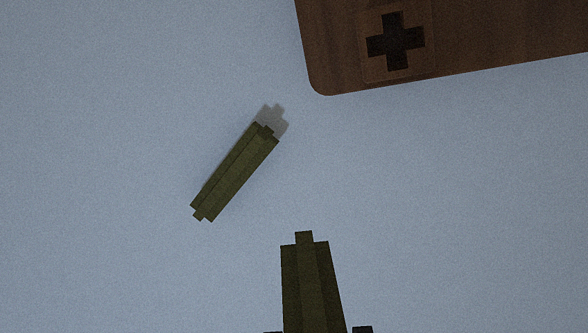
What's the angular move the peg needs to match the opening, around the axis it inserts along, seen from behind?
8.3 degrees counterclockwise
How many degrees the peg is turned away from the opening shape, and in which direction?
8.3° clockwise
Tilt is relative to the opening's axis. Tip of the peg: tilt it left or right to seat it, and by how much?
Right by 16.9°
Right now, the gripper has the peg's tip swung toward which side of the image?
Left
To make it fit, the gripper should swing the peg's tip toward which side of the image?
Right
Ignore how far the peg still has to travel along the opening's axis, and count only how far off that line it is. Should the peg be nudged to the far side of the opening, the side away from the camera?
No
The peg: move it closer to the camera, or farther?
Closer
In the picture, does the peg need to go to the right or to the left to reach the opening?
It needs to go to the right.
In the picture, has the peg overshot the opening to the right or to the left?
It has overshot to the left.
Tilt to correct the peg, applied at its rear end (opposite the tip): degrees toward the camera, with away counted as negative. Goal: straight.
5.8°
